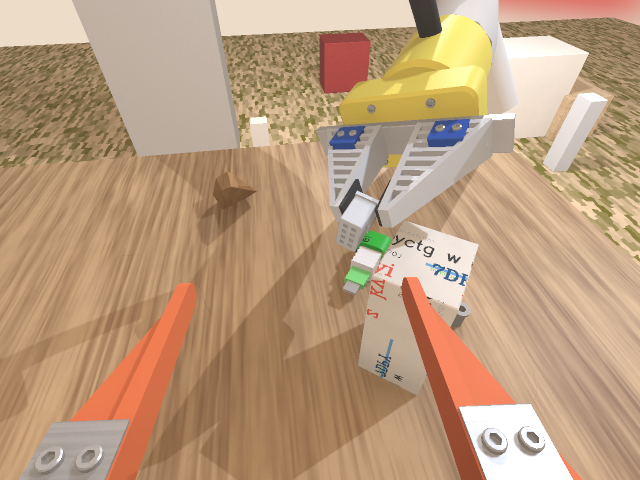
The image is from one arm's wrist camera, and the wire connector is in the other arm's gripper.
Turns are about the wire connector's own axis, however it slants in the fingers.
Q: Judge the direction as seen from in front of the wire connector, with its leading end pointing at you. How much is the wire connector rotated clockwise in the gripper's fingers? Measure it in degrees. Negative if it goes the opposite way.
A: 26
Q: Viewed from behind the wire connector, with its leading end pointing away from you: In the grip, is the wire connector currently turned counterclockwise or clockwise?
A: counterclockwise
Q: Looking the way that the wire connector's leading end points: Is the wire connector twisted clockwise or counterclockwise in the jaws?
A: counterclockwise
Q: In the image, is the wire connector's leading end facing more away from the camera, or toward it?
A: toward
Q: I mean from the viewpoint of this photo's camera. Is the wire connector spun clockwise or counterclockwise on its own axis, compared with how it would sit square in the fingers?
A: clockwise
